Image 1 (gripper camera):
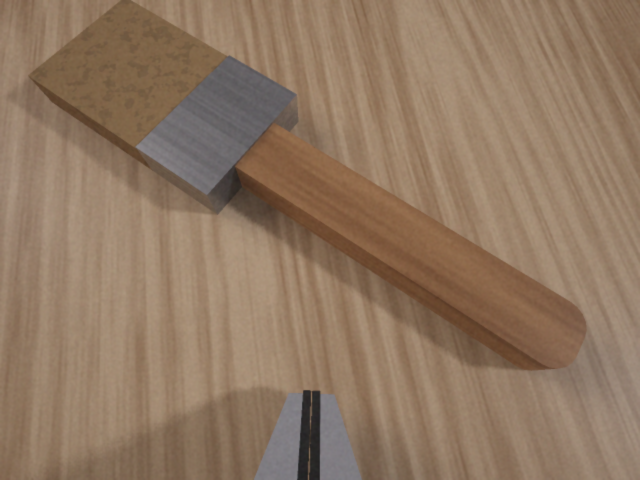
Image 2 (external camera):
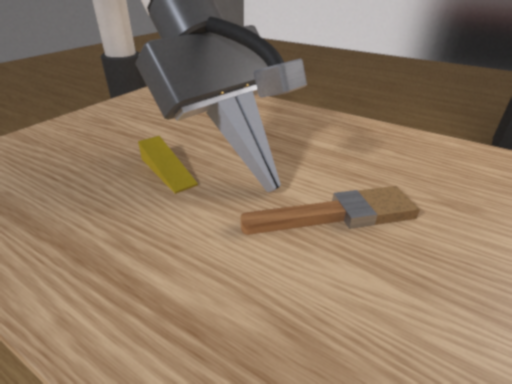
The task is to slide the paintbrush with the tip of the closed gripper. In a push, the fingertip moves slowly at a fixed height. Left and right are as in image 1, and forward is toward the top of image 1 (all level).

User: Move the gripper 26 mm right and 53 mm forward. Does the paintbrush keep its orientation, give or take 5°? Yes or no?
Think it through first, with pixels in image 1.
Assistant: The push goes from (311, 411) to (404, 210).
In image 1, it goes mostly up.
The center of mass is at (255, 153).
The push's line passes right of the center of mass.
Pushing up, right of the center of mass, turns it counterclockwise.
Answer: No
